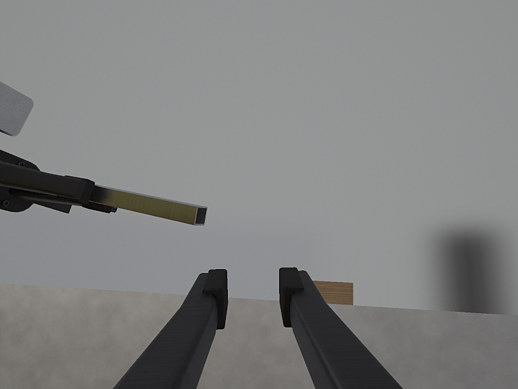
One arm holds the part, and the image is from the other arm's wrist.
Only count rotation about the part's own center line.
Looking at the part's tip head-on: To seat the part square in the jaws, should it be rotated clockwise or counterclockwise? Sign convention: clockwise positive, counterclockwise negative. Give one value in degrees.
+13
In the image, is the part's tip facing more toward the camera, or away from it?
Toward
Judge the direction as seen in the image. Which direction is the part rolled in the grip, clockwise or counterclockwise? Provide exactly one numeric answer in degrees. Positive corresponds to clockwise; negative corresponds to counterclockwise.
-13
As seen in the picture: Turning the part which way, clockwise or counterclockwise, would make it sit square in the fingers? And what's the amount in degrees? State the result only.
13° clockwise
